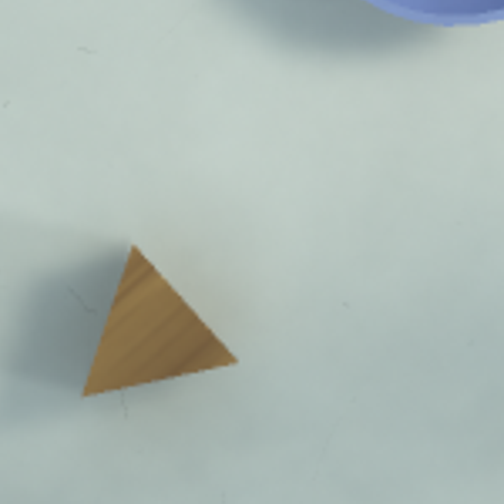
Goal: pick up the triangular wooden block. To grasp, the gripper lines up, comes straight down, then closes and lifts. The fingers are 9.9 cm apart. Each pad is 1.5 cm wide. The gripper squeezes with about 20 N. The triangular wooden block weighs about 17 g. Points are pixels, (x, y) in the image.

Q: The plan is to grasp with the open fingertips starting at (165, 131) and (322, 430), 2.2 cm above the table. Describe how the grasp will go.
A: The fingers miss it, and close on air.
